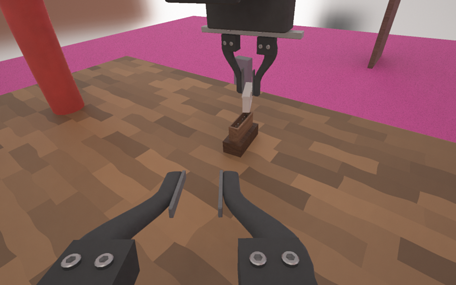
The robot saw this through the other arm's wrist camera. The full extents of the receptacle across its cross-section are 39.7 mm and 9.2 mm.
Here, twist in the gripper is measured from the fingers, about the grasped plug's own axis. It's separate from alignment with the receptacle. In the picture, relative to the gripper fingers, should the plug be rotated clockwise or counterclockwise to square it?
It should be rotated clockwise.

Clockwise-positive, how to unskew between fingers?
+19°

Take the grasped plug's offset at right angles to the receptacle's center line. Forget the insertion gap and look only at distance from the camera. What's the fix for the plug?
Move it toward the camera.

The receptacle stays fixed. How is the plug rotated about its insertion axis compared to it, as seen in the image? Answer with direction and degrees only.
counterclockwise 18 degrees

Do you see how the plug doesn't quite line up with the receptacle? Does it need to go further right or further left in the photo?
It needs to go further left.
